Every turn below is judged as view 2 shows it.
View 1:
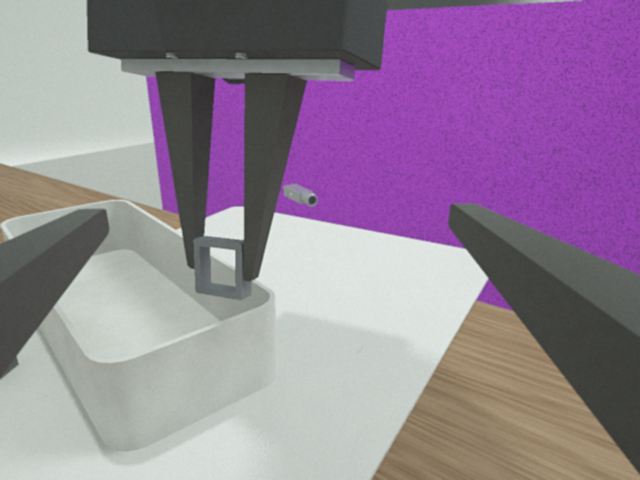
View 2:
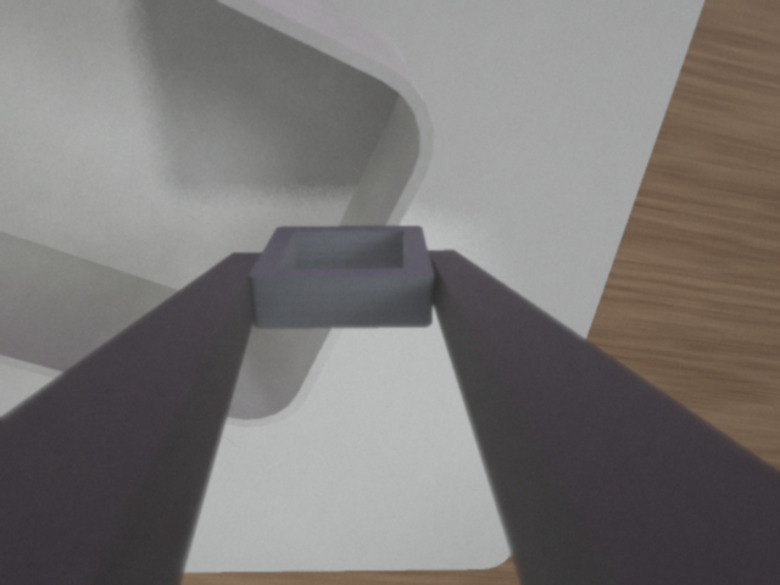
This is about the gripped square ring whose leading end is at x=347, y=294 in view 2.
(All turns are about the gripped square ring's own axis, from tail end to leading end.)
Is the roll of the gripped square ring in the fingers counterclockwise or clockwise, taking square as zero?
Clockwise
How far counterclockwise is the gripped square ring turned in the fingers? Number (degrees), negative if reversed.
-3.4
